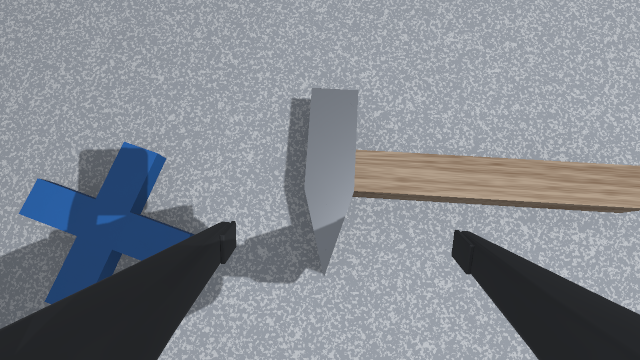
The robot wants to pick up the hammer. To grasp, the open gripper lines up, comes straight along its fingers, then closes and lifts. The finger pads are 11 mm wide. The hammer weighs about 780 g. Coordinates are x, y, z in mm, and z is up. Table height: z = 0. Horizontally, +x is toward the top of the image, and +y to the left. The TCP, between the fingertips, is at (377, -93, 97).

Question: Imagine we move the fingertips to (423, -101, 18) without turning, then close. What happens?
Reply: A finger hits the hammer on the way in.

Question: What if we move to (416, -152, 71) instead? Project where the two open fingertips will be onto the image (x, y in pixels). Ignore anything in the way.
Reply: (370, 158) and (544, 164)

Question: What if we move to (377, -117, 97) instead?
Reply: (293, 234) and (511, 242)

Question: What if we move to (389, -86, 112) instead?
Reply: (207, 200) and (444, 209)

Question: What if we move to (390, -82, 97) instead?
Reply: (210, 201) and (421, 209)

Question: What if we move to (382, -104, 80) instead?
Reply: (270, 225) and (461, 232)

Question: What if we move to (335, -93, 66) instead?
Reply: (249, 327) and (434, 335)

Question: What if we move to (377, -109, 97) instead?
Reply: (273, 234) and (491, 242)

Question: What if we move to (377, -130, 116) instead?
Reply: (325, 231) and (579, 241)
